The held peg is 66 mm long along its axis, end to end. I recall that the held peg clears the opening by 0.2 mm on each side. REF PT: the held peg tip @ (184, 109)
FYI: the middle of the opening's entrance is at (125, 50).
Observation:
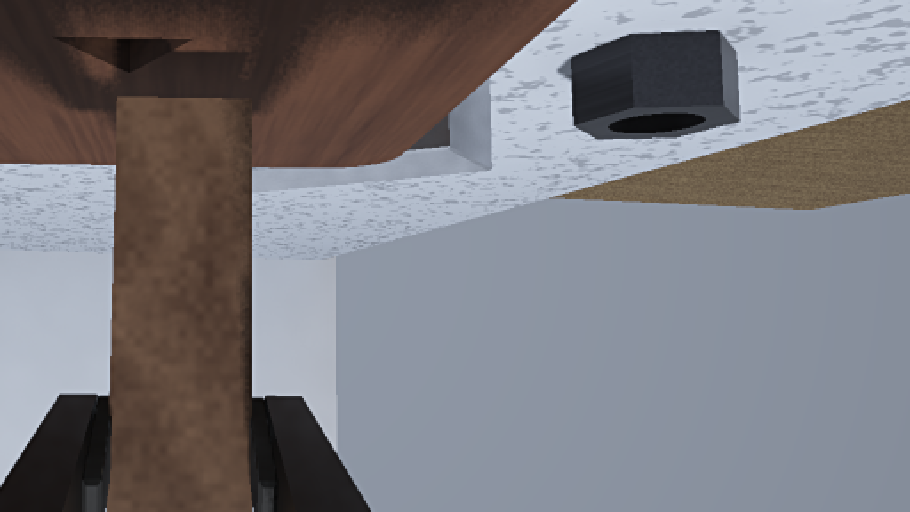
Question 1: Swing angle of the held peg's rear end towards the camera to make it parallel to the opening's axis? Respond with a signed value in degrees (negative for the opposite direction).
-2
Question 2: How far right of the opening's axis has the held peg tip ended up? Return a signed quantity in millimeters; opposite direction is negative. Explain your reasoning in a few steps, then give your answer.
Tip at (184, 109), opening at (125, 50)
Gap along the axis ≈ 7.5 mm
Pushed straight in, it lands at (185, 51)
Its miss has a component of 60.4 px right
Scale that way ≈ 7.84 px/mm
Offset = 60.4 / 7.84 = 7.7 mm
So: 7.7
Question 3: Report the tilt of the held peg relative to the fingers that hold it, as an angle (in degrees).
63
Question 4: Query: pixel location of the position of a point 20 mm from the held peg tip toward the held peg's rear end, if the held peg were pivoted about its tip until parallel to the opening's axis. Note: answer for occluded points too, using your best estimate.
(182, 266)
